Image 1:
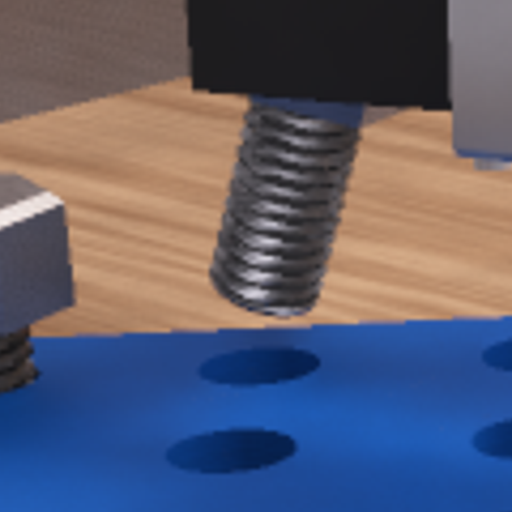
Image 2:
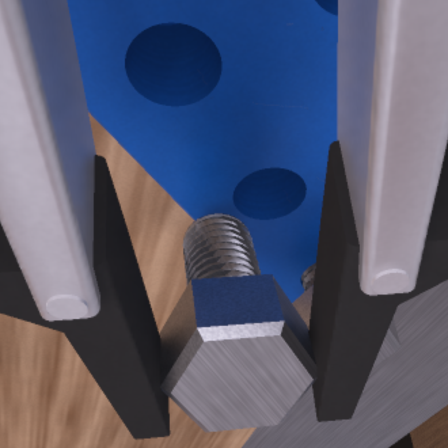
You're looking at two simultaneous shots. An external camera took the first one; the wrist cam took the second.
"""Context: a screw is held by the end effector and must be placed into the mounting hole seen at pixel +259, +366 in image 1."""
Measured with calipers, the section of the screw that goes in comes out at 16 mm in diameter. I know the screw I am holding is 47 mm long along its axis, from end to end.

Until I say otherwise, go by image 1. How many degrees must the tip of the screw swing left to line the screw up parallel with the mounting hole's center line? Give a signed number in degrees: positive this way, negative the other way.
-17

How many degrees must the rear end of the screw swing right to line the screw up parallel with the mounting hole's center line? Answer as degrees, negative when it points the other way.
-17

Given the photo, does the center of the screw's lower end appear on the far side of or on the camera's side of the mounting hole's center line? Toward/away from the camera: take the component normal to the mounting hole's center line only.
Far side

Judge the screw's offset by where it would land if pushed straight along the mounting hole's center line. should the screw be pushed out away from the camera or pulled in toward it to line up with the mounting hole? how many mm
pulled in toward the camera, 14.5 mm

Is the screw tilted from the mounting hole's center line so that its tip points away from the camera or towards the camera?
Away

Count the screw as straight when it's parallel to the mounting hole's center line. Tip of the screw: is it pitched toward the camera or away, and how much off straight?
Away, 12°
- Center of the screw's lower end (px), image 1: [263, 289]
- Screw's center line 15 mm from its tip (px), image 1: [287, 192]
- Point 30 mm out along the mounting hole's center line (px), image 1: [239, 144]
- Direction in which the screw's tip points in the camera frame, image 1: [-0.24, 0.78, 0.58]
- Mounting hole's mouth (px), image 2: [269, 195]
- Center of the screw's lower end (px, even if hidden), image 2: [217, 242]
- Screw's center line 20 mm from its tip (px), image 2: [226, 294]
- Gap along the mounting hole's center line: 6.3 mm
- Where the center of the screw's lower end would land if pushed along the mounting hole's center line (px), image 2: [214, 220]
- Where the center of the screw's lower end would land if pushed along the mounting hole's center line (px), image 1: [267, 334]

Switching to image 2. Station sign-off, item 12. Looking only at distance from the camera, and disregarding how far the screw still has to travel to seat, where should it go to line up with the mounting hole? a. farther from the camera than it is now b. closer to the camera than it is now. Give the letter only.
b

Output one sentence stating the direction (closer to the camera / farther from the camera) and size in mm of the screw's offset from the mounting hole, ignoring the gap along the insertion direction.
The screw is 5.7 mm farther from the camera.
